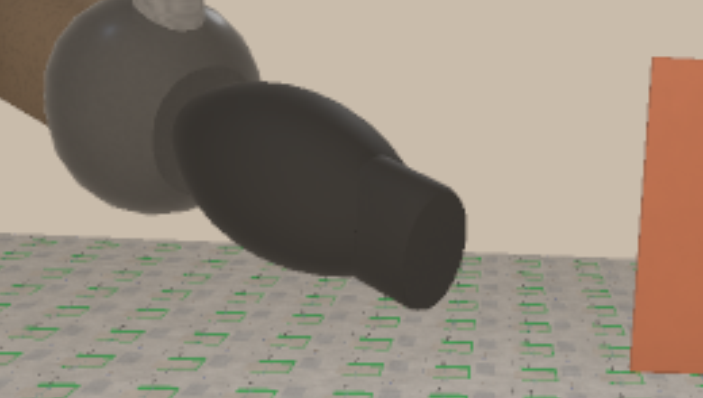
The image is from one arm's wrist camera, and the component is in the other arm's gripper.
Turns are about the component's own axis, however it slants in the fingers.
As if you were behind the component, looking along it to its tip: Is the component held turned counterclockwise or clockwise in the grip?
clockwise
